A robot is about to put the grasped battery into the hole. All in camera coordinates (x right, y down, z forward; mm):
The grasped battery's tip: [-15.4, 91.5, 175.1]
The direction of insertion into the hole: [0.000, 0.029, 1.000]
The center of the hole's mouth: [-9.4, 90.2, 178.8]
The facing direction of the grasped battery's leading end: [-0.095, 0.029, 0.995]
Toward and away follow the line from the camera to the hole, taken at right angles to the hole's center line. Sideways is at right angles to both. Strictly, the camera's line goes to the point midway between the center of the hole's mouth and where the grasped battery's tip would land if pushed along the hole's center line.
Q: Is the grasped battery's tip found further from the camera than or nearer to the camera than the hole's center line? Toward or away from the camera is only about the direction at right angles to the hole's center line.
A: Further
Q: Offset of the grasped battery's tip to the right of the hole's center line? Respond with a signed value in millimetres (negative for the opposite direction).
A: -5.7
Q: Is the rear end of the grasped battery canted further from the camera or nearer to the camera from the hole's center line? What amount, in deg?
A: Nearer, 1°
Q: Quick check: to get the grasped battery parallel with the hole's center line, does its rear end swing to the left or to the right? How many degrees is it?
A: Left, 5°
